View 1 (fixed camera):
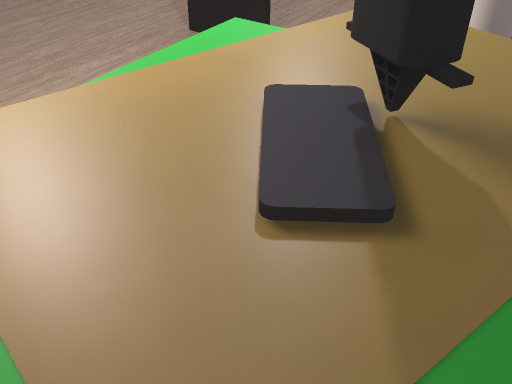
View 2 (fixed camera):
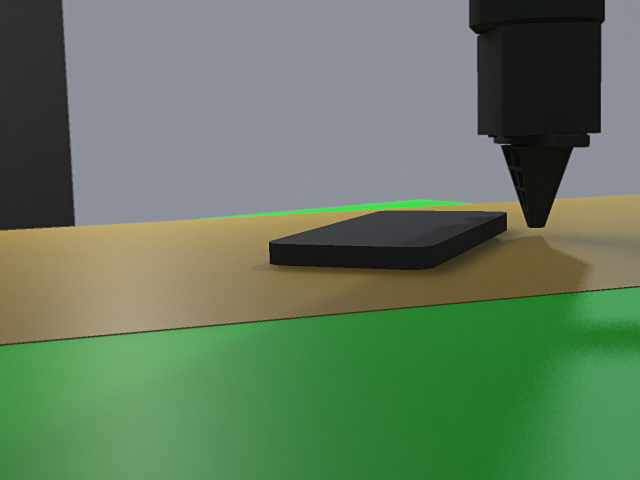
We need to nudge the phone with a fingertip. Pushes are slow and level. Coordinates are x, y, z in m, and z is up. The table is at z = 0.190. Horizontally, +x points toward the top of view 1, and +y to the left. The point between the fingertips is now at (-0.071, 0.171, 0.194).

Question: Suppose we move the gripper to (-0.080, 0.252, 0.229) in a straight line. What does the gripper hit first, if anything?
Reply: Nothing
